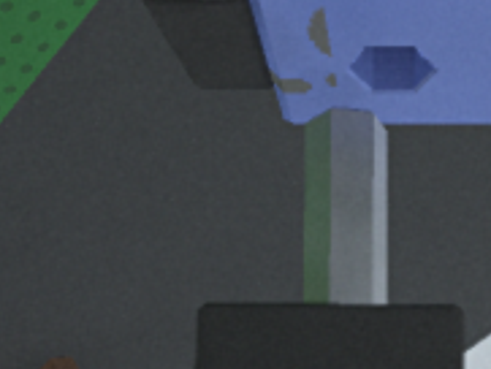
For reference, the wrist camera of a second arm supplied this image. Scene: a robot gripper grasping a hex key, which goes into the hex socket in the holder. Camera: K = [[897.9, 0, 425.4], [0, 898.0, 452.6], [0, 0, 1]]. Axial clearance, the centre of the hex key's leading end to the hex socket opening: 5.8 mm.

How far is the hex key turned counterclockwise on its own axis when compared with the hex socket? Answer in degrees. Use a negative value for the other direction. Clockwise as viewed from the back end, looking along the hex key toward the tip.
-14

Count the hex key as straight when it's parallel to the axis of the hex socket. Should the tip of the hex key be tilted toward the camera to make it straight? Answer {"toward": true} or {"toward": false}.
{"toward": false}

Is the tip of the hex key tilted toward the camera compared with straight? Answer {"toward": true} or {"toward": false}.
{"toward": true}

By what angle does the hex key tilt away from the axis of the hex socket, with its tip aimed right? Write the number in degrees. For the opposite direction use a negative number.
0

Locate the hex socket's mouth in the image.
[391, 70]

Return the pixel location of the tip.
[346, 122]

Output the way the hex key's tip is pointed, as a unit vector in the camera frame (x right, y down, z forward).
[0.00, -0.99, 0.11]

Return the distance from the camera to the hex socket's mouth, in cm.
9.6 cm

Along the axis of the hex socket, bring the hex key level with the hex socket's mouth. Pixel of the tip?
[347, 68]

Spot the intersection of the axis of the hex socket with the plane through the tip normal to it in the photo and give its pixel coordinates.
[391, 124]

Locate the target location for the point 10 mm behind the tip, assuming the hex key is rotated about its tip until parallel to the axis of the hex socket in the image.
[345, 219]
